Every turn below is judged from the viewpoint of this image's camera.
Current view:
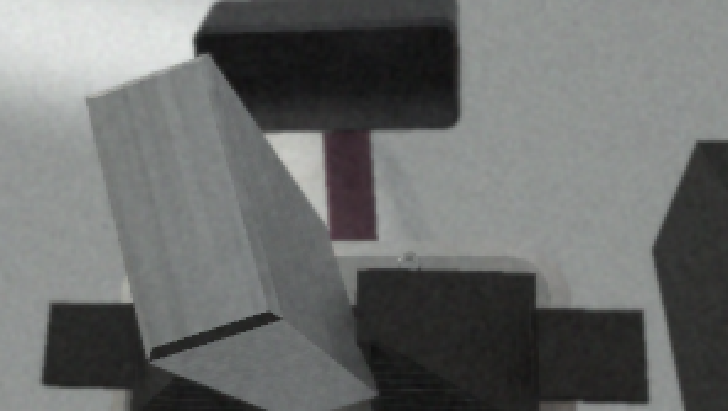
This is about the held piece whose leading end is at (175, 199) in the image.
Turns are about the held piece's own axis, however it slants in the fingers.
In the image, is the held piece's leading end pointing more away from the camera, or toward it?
Toward

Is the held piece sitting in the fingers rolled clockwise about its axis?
No

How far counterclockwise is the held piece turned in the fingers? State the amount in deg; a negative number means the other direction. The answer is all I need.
+18.0
